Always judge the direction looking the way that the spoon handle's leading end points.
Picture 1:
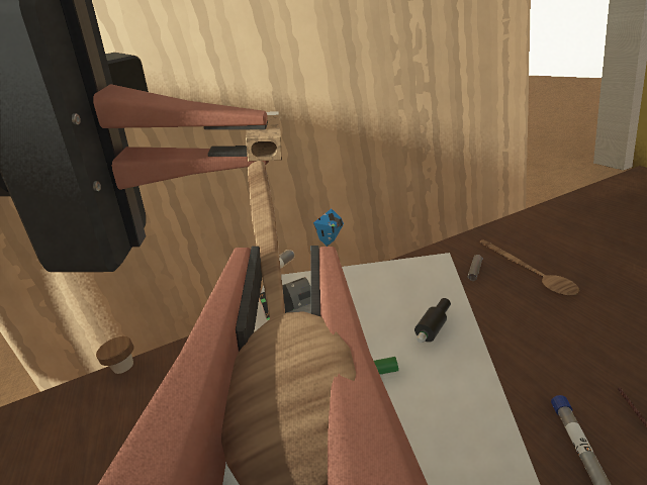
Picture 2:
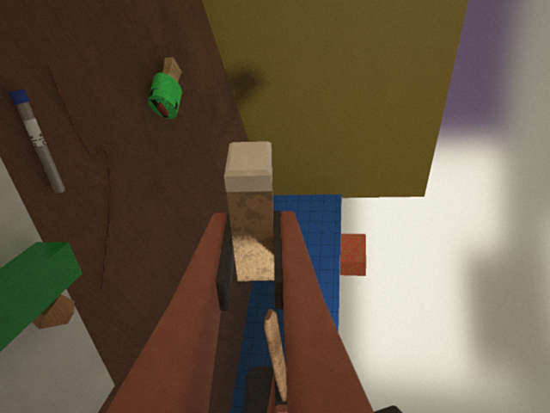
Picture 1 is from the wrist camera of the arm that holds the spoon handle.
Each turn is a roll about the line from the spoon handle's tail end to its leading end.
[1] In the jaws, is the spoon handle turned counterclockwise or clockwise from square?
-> counterclockwise
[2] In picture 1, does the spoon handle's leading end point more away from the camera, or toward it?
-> away
